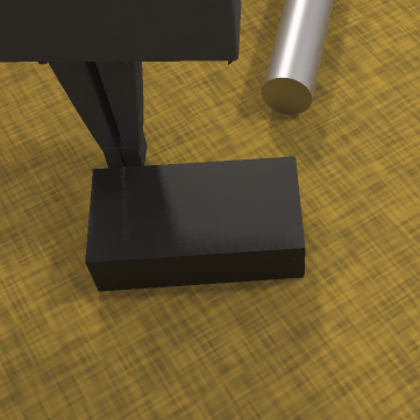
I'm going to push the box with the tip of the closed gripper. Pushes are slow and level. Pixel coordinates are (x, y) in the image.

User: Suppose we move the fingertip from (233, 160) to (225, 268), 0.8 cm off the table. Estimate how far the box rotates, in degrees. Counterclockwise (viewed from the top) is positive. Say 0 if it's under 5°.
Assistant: -44
